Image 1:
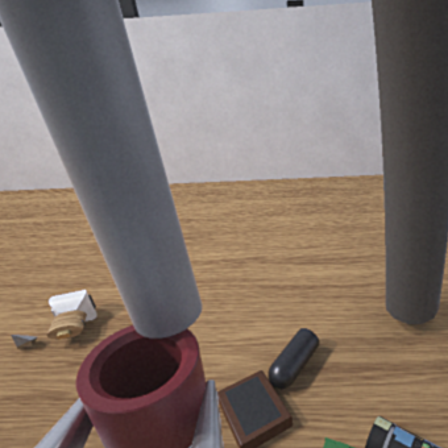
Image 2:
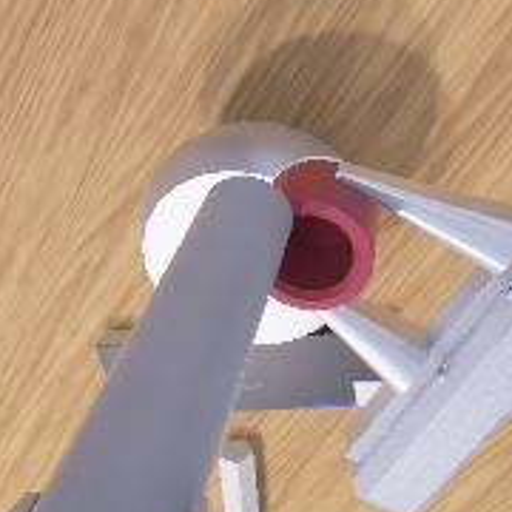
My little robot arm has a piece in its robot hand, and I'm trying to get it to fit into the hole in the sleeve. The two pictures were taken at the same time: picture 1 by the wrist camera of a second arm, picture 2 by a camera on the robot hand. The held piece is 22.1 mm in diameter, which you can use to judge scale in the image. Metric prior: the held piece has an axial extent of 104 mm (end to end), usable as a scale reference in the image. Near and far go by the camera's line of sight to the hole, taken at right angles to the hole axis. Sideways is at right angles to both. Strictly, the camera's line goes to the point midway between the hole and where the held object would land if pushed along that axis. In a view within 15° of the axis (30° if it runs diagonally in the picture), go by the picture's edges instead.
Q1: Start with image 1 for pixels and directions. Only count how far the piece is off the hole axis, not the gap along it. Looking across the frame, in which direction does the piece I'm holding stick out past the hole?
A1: To the right.
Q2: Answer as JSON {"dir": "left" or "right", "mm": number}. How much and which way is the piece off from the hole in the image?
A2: {"dir": "right", "mm": 11.3}
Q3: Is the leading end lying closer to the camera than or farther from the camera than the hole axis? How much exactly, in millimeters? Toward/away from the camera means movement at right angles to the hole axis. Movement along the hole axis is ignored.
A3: farther, 15.3 mm
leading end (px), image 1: [168, 312]
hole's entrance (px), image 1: [140, 359]
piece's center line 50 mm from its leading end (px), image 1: [117, 167]
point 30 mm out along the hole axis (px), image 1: [111, 274]
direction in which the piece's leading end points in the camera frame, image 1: [0.07, 0.84, 0.54]
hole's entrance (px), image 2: [309, 257]
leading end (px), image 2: [248, 214]
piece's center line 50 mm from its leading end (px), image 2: [190, 348]
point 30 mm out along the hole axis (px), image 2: [290, 325]
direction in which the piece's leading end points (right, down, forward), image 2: [0.01, -0.52, 0.85]
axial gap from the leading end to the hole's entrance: 0.9 mm
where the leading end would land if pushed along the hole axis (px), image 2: [248, 213]
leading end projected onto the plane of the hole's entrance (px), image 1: [169, 314]
